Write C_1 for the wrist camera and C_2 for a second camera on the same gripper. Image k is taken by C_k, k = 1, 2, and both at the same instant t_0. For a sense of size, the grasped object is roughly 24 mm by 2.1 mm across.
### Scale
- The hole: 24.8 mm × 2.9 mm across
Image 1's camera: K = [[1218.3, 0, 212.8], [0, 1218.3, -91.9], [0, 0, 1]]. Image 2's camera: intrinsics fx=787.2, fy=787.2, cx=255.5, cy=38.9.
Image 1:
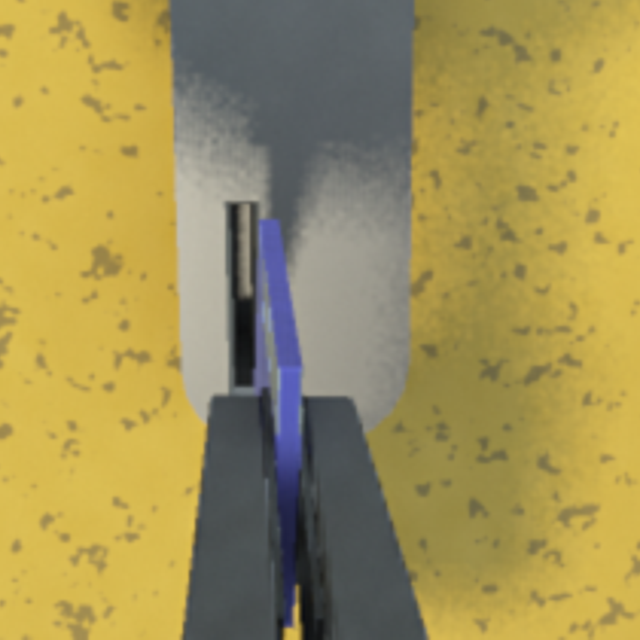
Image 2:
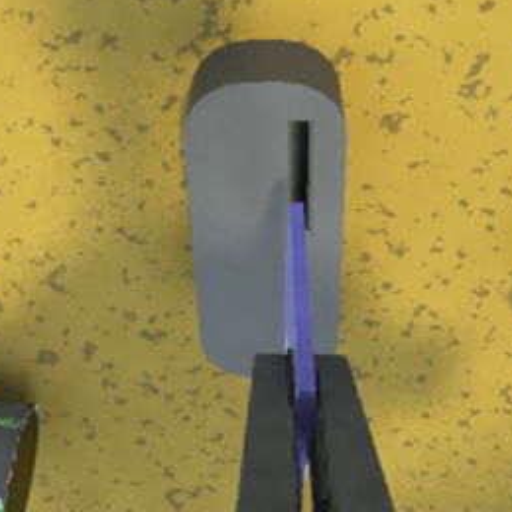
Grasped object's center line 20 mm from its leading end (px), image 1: [277, 422]
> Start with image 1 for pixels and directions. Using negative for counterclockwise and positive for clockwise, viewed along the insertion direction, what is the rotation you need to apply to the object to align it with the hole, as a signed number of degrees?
-3°
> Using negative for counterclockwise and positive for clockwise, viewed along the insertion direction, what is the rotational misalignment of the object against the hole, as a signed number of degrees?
+3°
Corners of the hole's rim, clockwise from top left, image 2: [292, 123], [309, 123], [308, 233], [292, 233]
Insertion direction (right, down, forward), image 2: [0.02, -0.49, 0.87]
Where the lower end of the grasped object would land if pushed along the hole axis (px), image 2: [291, 201]
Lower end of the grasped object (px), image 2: [292, 253]
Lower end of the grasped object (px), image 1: [265, 322]
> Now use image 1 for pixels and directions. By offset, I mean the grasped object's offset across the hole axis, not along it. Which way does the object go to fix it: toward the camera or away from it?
Away from the camera, 5 mm.
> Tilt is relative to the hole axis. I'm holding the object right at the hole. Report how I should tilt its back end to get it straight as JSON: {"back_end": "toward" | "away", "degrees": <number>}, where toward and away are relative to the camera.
{"back_end": "away", "degrees": 5}
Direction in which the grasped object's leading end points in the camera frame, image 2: [0.00, -0.56, 0.83]
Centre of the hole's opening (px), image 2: [300, 181]
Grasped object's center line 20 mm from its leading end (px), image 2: [297, 361]
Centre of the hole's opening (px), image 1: [244, 300]
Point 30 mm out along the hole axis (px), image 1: [262, 463]
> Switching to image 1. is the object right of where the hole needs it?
yes
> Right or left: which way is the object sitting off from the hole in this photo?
right
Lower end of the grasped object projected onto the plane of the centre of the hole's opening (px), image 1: [257, 264]
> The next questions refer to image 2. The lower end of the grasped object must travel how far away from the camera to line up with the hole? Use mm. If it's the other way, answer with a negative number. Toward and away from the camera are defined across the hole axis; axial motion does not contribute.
-5
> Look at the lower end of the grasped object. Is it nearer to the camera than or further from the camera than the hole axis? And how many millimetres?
5 mm further
